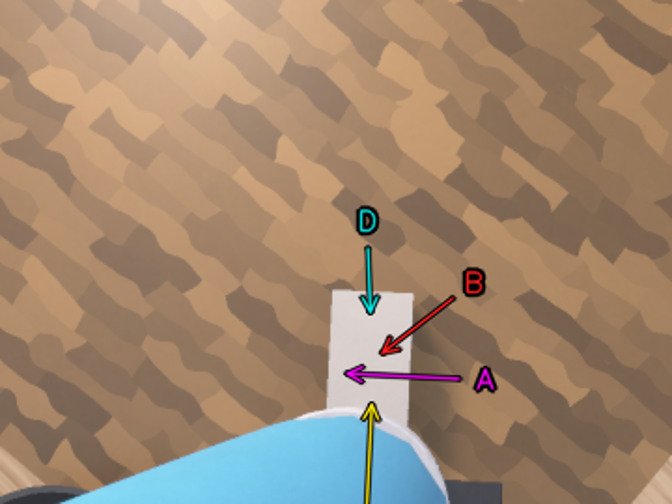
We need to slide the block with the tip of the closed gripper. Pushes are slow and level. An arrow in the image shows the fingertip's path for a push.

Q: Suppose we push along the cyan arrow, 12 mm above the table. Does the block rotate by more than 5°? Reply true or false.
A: false
